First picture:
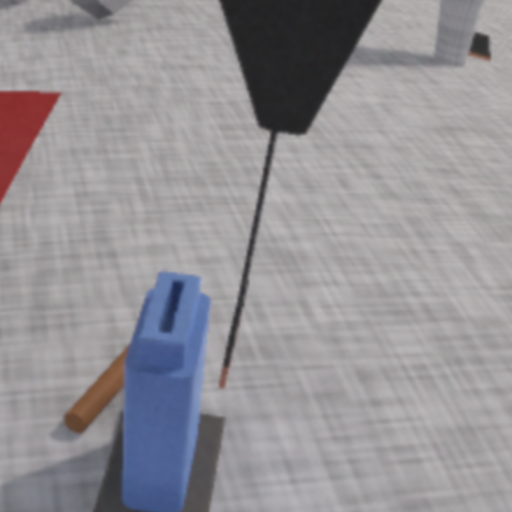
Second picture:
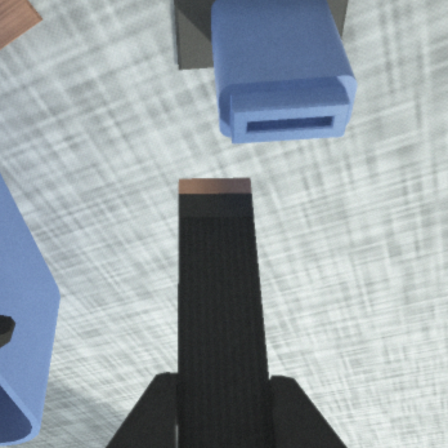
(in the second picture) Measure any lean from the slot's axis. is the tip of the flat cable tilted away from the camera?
no
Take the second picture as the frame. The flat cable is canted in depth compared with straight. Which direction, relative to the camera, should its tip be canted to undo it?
Away from the camera
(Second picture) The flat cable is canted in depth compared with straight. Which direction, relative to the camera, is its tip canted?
Toward the camera
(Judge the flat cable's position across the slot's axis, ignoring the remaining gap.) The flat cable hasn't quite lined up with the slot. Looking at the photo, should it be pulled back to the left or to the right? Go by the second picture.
It should be pulled back to the right.
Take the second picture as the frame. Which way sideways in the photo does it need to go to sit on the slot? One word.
right
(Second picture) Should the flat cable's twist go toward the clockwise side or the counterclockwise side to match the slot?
counterclockwise
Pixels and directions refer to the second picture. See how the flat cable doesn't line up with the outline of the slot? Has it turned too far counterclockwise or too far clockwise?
clockwise
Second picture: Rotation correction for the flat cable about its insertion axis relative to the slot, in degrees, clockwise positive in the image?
-3
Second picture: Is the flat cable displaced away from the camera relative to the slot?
Yes
